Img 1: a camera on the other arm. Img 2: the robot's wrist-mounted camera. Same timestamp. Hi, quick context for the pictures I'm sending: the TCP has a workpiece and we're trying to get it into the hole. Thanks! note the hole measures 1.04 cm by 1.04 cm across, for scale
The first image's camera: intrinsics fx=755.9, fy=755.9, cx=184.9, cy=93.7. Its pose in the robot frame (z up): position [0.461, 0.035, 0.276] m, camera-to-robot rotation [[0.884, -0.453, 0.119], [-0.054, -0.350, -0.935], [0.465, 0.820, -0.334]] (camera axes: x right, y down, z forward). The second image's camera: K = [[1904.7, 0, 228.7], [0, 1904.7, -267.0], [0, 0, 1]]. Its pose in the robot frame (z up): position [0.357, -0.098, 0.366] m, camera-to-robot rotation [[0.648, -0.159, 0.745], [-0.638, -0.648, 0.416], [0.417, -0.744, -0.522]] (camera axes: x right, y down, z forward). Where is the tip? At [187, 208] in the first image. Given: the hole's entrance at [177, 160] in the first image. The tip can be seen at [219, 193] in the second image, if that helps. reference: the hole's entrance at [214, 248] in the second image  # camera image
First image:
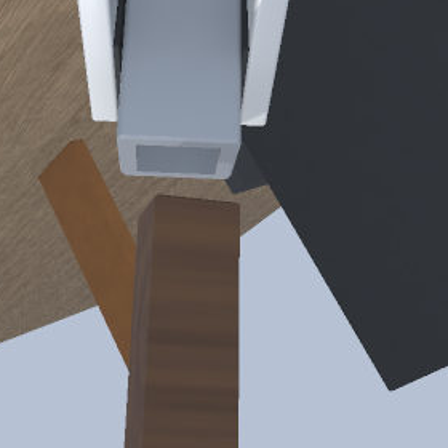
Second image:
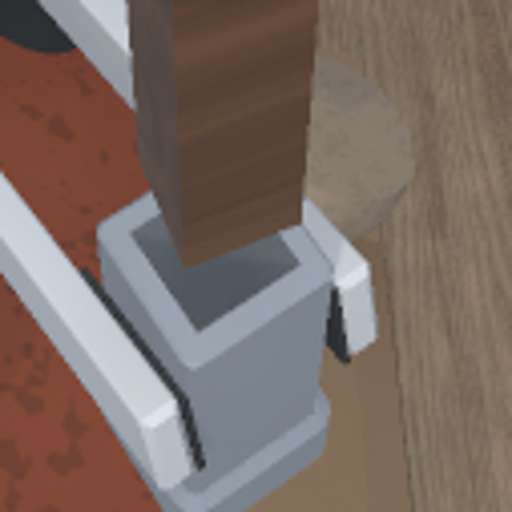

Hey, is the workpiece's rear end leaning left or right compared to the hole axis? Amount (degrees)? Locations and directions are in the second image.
0°
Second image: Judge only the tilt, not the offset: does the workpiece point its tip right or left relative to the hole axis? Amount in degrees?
0°
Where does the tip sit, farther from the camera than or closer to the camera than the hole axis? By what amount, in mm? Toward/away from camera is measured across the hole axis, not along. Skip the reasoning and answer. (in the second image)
Farther, 2.0 mm
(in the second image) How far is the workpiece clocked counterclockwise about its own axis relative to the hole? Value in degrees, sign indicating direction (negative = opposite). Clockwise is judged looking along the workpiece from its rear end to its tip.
-12
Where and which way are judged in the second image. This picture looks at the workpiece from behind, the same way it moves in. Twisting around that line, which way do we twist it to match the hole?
Counterclockwise.
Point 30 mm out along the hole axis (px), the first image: [168, 415]
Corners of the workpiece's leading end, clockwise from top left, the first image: [155, 193], [239, 202], [215, 222], [138, 214]
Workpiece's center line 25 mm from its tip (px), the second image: [218, 47]
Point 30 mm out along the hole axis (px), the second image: [216, 83]
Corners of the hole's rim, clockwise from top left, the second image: [129, 232], [230, 168], [301, 264], [197, 333]
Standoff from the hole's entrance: 6.7 mm
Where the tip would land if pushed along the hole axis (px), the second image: [219, 225]
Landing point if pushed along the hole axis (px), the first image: [188, 157]
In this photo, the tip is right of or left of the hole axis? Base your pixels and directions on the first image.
Right
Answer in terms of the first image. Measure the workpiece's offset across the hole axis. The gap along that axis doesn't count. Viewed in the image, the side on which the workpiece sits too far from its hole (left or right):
Right
